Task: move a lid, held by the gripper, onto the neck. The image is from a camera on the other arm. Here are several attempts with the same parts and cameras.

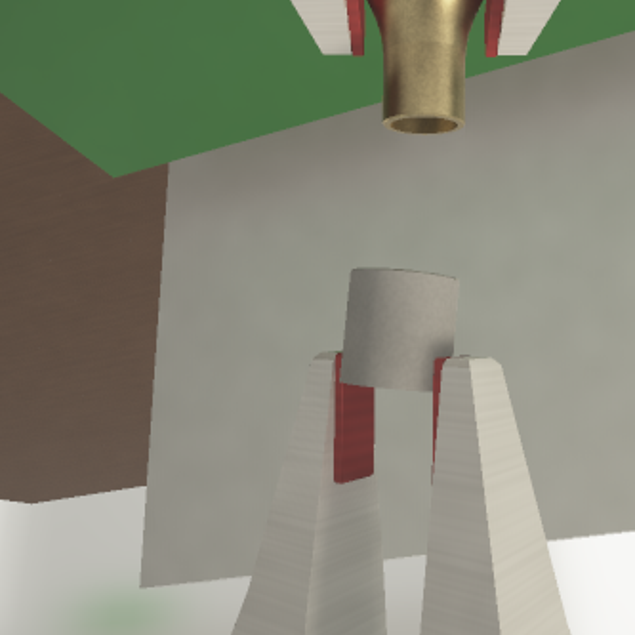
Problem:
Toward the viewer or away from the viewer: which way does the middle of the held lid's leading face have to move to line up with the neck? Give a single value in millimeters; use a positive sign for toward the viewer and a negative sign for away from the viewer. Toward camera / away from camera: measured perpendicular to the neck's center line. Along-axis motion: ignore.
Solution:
-0.2
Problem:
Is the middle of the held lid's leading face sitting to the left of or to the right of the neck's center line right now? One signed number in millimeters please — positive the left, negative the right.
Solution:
3.0
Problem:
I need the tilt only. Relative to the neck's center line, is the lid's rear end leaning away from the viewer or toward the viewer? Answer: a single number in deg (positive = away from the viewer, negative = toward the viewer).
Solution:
-3.9
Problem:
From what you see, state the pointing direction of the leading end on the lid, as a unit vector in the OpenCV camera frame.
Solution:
[0.09, -0.99, 0.09]
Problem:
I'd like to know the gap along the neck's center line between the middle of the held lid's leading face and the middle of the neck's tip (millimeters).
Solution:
25.8

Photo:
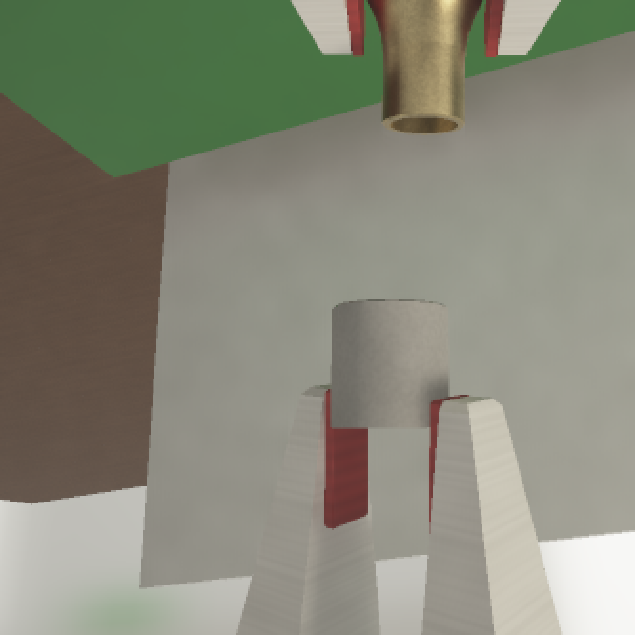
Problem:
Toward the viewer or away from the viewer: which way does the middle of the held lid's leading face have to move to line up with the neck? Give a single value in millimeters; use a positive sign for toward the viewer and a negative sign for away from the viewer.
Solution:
-6.6
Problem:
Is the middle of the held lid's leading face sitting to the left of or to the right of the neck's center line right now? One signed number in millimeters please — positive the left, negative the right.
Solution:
5.3
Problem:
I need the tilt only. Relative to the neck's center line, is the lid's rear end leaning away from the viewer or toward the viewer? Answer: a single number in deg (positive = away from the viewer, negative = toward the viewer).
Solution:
-8.8
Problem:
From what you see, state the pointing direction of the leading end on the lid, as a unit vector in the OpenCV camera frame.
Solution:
[-0.01, -0.98, 0.18]
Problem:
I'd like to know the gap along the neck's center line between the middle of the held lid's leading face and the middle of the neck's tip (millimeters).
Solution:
31.2

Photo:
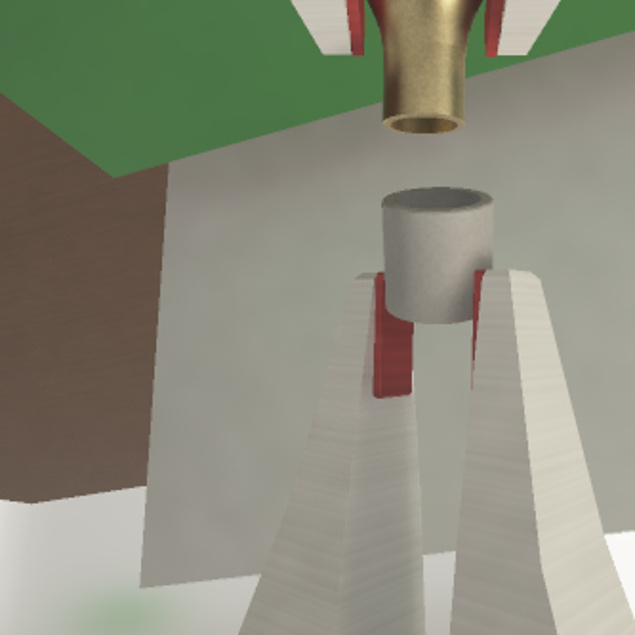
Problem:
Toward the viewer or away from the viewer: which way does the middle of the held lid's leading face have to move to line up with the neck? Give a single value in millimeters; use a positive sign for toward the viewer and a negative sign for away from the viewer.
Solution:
-3.1
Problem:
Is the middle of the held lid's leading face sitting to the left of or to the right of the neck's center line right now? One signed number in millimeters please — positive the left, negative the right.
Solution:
-2.4
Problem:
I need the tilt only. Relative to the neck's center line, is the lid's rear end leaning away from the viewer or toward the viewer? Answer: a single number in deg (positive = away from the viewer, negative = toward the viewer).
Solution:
21.2
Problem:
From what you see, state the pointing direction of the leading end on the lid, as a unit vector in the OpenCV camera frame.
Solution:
[-0.02, -0.94, -0.34]
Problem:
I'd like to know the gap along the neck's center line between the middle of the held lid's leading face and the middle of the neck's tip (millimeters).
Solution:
13.0

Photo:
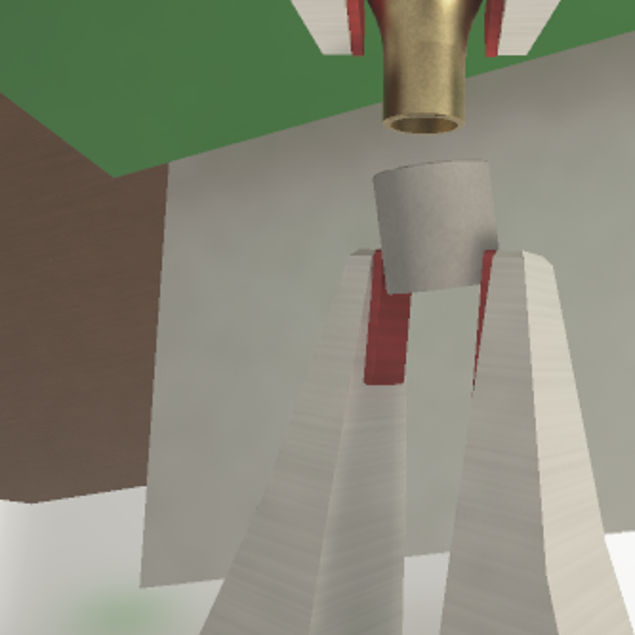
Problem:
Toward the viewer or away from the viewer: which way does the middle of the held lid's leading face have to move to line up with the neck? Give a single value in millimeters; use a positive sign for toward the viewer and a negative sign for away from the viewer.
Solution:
-8.3
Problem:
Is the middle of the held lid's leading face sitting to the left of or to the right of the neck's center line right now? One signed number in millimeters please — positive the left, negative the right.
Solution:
-1.1
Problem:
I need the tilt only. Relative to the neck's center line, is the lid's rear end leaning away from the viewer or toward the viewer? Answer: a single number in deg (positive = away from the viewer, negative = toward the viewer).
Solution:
3.5
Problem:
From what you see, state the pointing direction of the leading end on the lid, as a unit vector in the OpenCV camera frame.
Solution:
[-0.12, -0.99, -0.03]
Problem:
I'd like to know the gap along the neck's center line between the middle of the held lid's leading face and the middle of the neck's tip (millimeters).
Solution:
9.1

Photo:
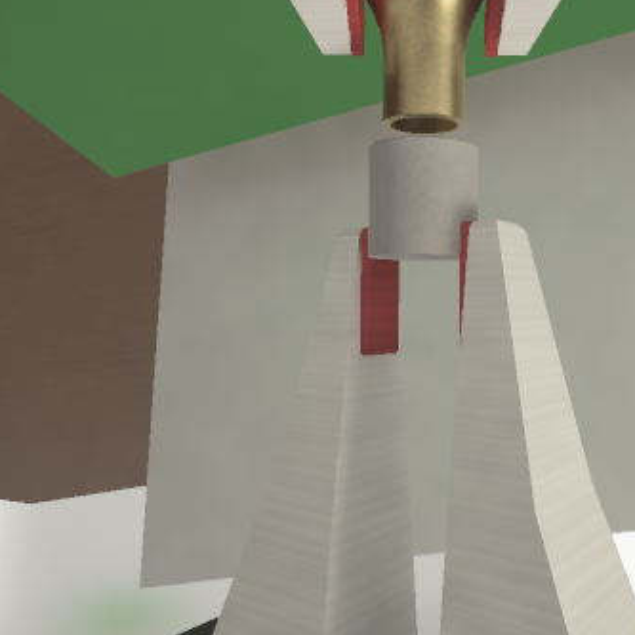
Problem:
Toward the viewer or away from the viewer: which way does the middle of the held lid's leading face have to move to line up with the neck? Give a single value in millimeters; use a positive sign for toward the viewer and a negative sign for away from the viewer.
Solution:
0.0
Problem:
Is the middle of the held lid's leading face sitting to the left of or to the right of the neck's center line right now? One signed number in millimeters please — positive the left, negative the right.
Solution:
0.0
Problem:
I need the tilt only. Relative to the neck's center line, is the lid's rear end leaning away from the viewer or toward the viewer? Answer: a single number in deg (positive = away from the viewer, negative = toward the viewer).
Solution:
0.0
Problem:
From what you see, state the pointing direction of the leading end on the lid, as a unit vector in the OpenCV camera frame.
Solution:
[0.01, -1.00, 0.02]
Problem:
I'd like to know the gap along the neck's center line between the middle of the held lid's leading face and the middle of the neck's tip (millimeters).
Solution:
3.8
